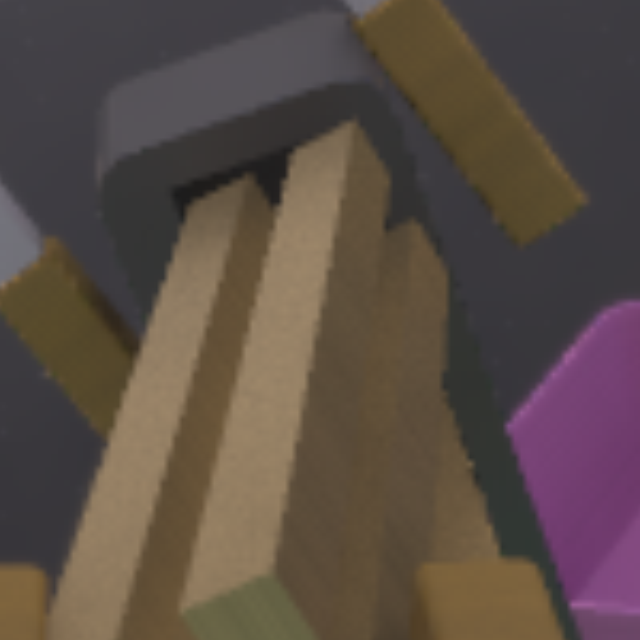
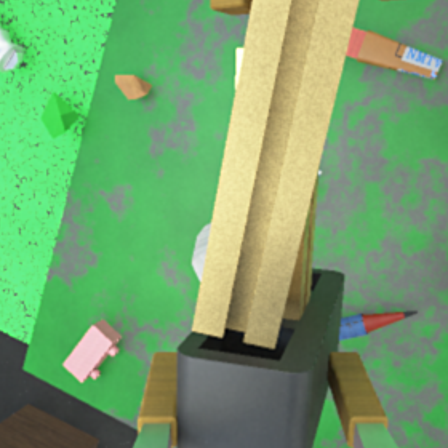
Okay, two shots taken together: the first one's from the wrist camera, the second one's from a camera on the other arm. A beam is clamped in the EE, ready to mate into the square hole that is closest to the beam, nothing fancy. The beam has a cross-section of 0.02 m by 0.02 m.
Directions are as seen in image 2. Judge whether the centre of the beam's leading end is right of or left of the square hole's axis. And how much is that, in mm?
3.2 mm left
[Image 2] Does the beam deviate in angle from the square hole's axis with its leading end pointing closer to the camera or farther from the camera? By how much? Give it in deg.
3 degrees farther
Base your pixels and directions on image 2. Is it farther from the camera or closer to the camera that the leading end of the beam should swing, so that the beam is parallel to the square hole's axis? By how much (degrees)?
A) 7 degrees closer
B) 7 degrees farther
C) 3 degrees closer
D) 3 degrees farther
C
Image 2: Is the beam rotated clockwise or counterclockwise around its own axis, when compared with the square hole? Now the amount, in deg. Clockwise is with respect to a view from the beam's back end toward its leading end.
11 degrees counterclockwise
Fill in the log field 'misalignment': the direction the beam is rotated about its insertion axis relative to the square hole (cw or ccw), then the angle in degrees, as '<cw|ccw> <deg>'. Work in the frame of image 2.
ccw 11
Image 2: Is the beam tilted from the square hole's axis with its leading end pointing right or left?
left
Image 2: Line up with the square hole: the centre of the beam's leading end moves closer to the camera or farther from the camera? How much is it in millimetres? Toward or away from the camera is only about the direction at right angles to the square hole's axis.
0.3 mm closer
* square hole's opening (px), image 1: (290, 241)
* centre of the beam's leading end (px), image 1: (319, 239)
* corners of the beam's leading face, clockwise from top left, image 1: (191, 204), (355, 118), (448, 275), (285, 354)
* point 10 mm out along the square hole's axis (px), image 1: (297, 273)
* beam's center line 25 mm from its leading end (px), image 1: (299, 339)
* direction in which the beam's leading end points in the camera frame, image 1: [0.15, -0.39, 0.91]
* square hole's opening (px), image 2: (248, 338)
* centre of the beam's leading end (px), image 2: (236, 322)
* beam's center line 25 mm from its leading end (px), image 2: (256, 229)
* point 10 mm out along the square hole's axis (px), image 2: (250, 301)
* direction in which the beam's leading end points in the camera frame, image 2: [-0.18, 0.92, 0.34]
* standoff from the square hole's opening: 4.1 mm
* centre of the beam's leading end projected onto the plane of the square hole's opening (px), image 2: (236, 337)
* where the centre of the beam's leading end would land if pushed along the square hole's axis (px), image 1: (316, 226)
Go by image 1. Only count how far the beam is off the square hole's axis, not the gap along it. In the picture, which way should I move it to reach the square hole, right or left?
left
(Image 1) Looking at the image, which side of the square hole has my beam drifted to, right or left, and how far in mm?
Right, 3.1 mm
